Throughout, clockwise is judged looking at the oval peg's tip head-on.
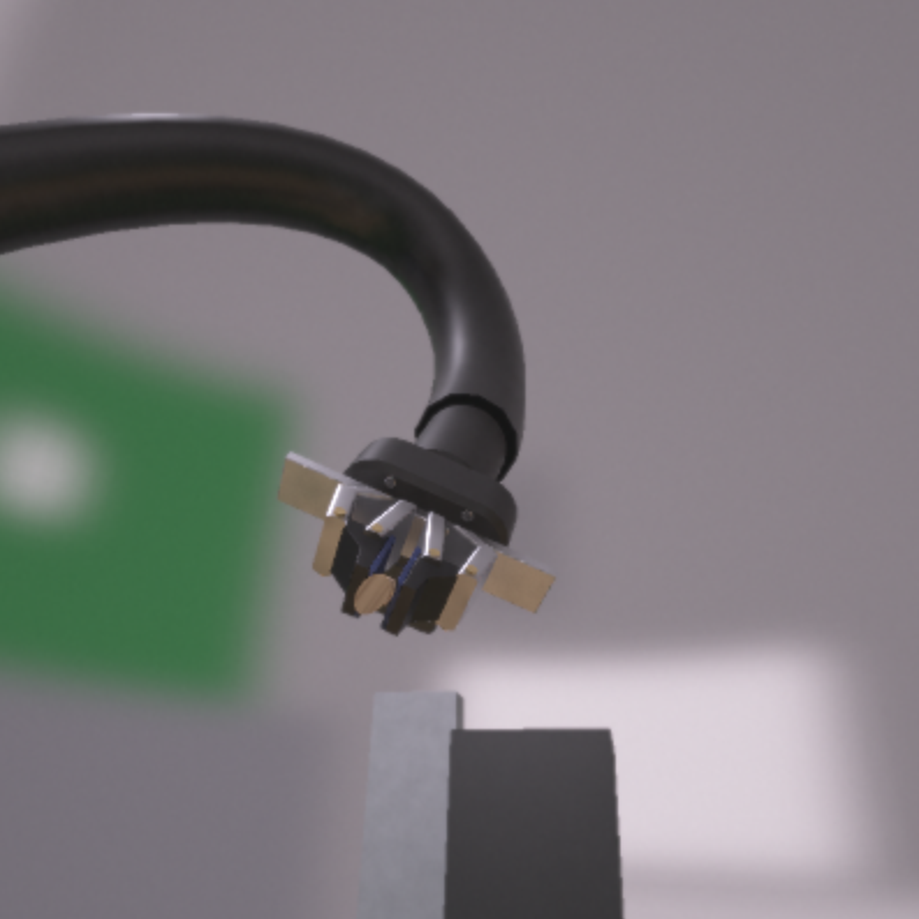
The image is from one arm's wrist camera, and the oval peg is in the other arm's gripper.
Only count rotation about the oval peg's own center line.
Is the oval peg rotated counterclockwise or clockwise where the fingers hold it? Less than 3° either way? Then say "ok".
clockwise
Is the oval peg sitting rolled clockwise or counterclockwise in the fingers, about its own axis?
clockwise
